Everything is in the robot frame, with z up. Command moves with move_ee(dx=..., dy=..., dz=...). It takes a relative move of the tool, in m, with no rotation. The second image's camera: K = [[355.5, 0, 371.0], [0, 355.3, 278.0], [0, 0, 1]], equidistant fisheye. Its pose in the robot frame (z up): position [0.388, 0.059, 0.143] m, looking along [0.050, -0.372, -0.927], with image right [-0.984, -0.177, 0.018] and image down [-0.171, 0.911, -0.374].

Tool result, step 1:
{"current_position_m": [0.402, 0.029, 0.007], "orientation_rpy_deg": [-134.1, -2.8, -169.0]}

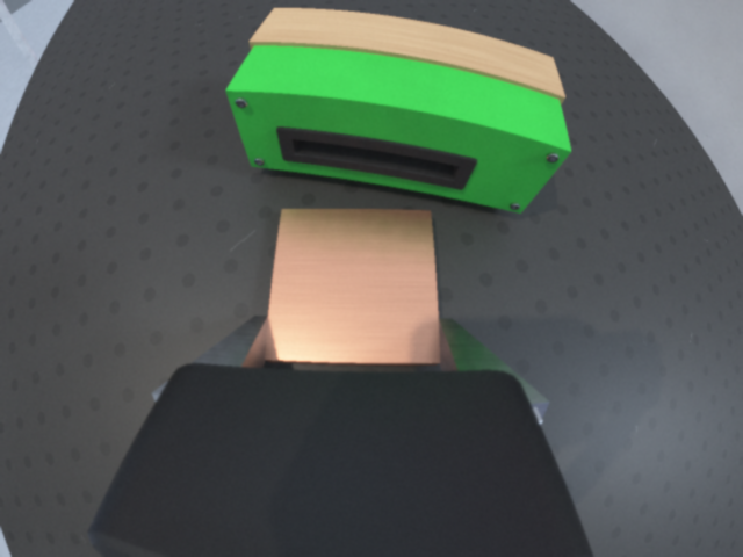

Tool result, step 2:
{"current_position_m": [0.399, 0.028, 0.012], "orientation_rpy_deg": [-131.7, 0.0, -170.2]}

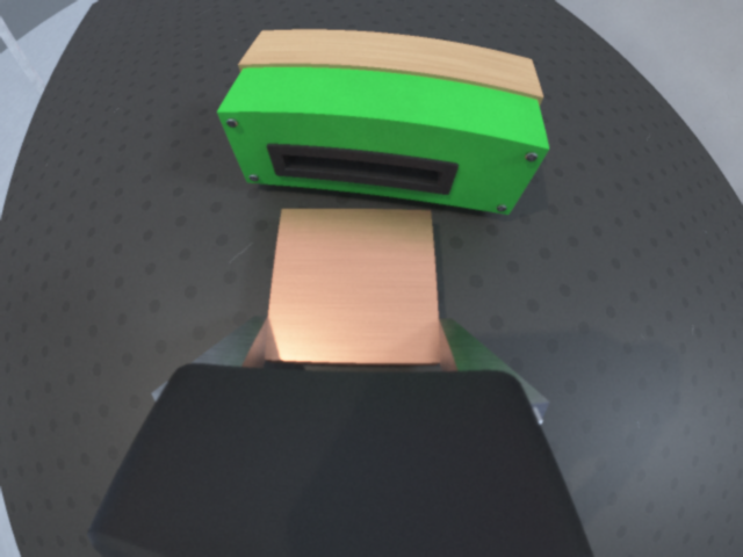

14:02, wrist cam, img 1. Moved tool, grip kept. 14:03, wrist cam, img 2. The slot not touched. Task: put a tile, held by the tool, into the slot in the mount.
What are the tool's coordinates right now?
[0.399, 0.028, 0.012]
